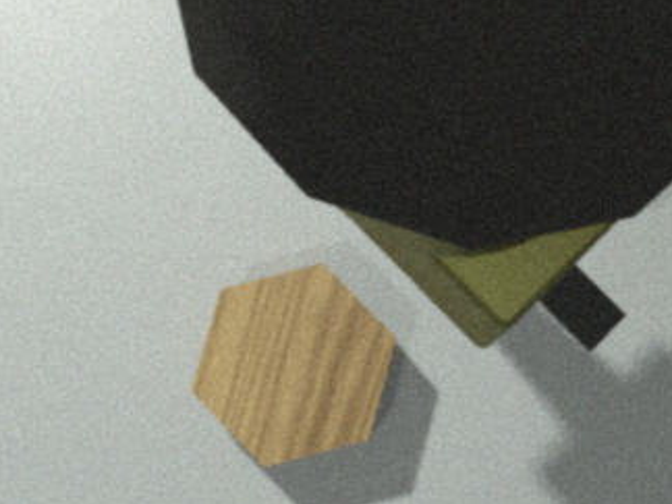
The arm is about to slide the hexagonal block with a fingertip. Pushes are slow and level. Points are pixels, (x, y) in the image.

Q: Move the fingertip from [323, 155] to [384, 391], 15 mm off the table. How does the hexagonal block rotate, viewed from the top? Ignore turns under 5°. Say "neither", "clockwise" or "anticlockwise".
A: clockwise
